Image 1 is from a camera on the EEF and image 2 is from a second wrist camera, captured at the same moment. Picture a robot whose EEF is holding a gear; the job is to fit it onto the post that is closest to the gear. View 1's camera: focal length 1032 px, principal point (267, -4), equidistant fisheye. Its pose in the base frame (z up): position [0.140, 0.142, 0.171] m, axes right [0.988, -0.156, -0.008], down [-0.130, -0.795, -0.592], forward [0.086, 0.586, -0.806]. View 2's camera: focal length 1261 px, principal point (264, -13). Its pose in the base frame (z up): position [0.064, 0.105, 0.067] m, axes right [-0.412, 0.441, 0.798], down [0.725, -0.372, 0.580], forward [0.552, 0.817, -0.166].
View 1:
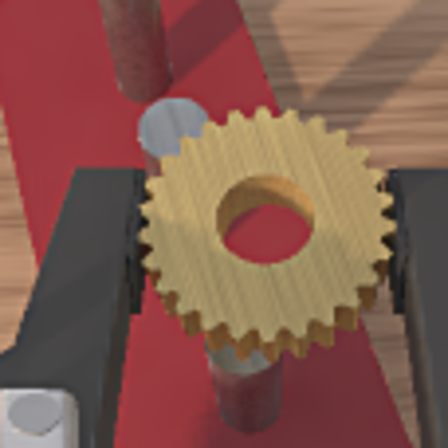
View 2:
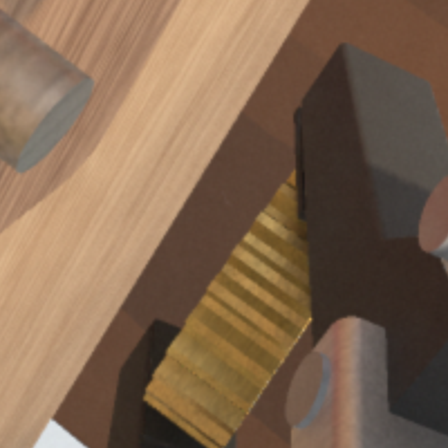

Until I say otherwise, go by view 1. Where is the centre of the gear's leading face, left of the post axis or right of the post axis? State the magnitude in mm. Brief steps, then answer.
Leading end at (268, 246), post at (243, 336)
Gap along the axis ≈ 20.0 mm
Pushed straight on, it lands at (269, 303)
Its miss has a component of 27.8 px right
Scale that way ≈ 7.66 px/mm
Offset = 27.8 / 7.66 = 3.6 mm
So: Right, 3.6 mm
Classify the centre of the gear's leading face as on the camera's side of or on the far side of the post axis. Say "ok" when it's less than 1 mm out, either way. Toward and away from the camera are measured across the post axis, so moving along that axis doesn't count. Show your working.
View 1: leading end at (268, 246), post at (243, 336)
View 2: leading end at (237, 267), post at (55, 125)
Let g be the gap along the axis, d the offset away from view 1's camera, and s the offset to the right in view 1
s ≈ 3.6 mm
In view 1 it looks 10.0 mm out along the axis: 0.3 g + 0.95 d - 0.04 s = 10.0
In view 2 it looks 20.7 mm out along the axis: 0.97 g + 0.18 d + 0.14 s = 20.7
Solving: g = 20.0 mm, d = 4.4 mm
So: Far side
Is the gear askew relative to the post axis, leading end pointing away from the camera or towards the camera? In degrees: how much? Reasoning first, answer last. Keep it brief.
Leading end at (268, 246)
10 mm back along its center line: (264, 210)
If it were straight, that would be at (268, 211)
The difference has a component of 0.5 px away from the camera
At about 8.55 px/mm, that's 0.5 / 8.55 = 0.1 mm
Its rear end leans asin(0.1 / 10) = 1° that way, so its leading end points towards the camera
So: Towards, 1°
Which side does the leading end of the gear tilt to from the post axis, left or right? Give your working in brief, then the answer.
Leading end at (268, 246)
10 mm back along its center line: (264, 210)
If it were straight, that would be at (268, 211)
The difference has a component of 3.5 px left
At about 9.46 px/mm, that's 3.5 / 9.46 = 0.4 mm
Its rear end leans asin(0.4 / 10) = 2° that way, so its leading end points right
So: Right
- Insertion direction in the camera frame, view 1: [0.01, 0.59, 0.81]
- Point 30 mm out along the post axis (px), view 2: (329, 337)
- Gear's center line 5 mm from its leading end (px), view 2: (282, 300)
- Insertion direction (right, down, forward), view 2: [-0.80, -0.58, 0.17]
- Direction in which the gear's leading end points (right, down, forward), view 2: [-0.82, -0.55, 0.18]
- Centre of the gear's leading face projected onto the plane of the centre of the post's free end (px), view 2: (66, 134)
